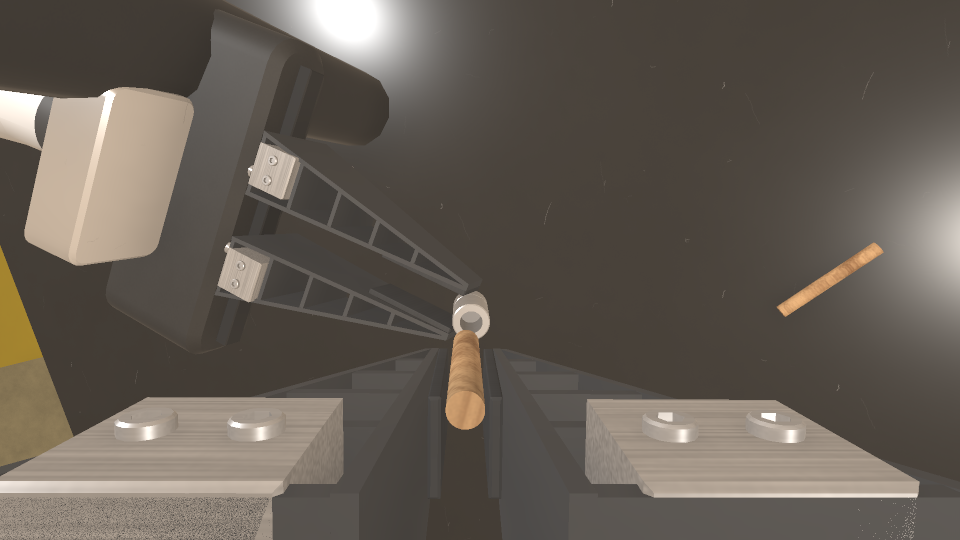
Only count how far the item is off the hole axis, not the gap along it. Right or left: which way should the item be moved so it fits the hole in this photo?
right
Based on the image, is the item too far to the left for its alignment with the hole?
Yes
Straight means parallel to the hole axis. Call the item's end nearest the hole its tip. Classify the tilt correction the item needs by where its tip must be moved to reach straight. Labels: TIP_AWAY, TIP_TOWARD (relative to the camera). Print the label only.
TIP_TOWARD
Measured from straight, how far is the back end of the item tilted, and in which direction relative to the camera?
6.0°, toward the camera
